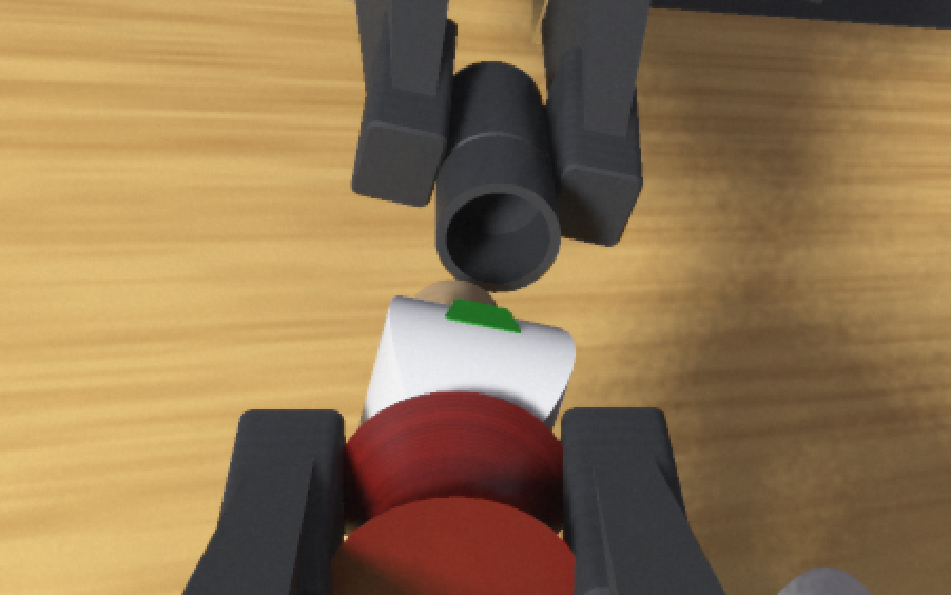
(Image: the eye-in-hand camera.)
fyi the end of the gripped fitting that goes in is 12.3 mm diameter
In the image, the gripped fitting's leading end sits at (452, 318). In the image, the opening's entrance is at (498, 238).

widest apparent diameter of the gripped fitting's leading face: 91 px
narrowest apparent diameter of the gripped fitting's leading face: 77 px
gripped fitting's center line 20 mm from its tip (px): (453, 414)
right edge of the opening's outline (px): (550, 237)
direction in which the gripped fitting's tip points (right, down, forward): [-0.02, -0.42, 0.91]
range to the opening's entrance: 19.3 cm
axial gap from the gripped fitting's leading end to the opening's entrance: 7.1 mm
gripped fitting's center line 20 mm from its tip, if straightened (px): (453, 414)
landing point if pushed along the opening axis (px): (452, 289)
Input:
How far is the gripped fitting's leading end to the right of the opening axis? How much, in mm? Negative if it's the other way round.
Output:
-6.1
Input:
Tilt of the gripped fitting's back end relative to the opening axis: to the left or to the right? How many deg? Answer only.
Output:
0 degrees
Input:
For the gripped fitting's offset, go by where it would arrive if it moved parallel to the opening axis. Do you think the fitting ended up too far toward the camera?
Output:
No
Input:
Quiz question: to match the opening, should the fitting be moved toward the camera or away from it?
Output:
Toward it
